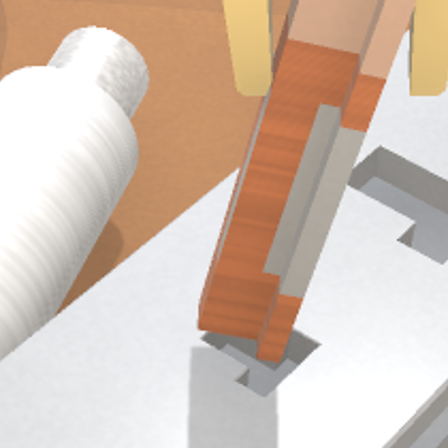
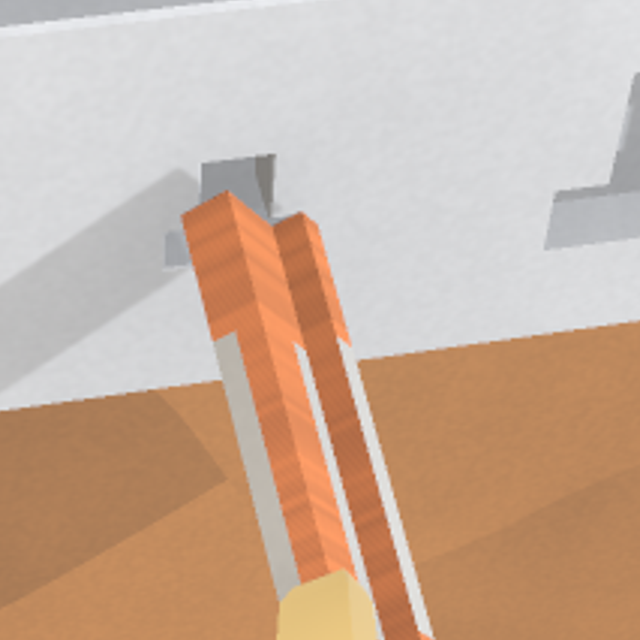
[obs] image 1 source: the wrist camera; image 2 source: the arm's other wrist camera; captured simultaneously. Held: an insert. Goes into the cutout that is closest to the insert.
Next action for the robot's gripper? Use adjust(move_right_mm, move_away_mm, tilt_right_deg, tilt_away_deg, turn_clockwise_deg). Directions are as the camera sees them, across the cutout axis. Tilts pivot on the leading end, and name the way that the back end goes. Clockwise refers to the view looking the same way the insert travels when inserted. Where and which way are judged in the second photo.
adjust(0.3, 1.6, 1, -10, 35)
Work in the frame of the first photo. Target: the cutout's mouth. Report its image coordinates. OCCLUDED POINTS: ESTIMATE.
(253, 347)
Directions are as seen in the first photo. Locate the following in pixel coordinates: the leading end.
(239, 324)
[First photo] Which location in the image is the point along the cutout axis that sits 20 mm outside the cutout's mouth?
(272, 178)
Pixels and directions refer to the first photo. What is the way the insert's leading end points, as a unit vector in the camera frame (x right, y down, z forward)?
[-0.26, 0.57, 0.78]
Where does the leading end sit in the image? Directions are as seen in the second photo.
(234, 225)
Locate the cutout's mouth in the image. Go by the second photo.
(235, 211)
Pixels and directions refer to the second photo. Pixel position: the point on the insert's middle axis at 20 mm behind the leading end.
(310, 511)
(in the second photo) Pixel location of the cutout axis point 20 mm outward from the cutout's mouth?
(308, 459)
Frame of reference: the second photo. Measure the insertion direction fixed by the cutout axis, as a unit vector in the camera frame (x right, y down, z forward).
[-0.21, -0.82, 0.53]
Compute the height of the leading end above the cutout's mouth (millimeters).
3 mm
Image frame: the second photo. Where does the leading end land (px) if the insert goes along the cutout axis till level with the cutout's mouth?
(226, 195)
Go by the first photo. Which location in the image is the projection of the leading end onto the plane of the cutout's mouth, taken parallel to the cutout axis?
(237, 343)
